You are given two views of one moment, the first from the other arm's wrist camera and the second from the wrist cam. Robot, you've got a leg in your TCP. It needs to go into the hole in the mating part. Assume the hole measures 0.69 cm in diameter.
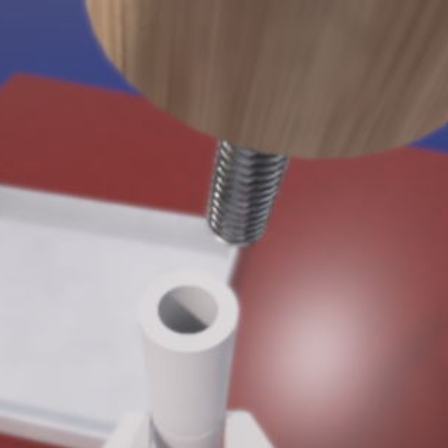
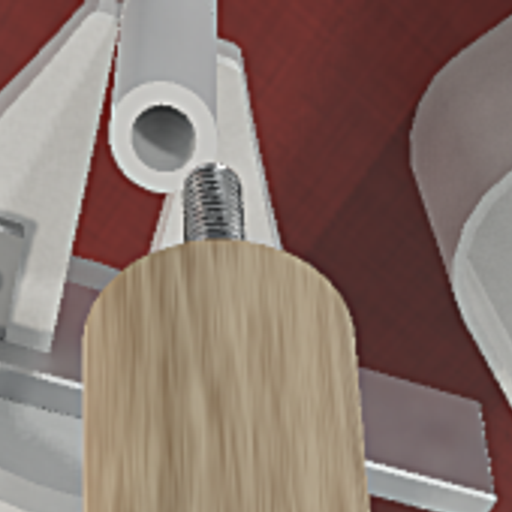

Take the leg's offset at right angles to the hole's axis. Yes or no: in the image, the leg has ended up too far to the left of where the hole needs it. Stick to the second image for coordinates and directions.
No
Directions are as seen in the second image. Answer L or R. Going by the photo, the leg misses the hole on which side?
R
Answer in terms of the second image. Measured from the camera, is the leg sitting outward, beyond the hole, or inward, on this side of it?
Inward
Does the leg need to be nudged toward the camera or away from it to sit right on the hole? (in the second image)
Away from it
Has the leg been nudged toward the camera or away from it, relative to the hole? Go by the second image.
Toward it
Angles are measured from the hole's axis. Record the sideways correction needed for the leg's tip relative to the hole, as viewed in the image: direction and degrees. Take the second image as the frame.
Right, 2°
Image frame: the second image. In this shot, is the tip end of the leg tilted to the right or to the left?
It's tilted to the left.
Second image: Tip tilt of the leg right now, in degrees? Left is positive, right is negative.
+2°
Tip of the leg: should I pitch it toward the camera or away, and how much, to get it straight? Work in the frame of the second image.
Away, 9°
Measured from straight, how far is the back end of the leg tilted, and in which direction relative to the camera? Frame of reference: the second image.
9°, away from the camera
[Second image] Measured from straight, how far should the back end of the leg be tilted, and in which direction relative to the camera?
9°, toward the camera
